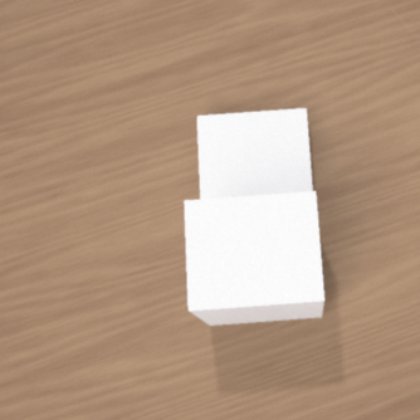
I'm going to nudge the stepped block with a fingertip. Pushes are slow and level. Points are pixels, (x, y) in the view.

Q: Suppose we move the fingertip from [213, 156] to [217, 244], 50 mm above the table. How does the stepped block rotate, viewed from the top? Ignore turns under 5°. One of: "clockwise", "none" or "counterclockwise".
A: counterclockwise
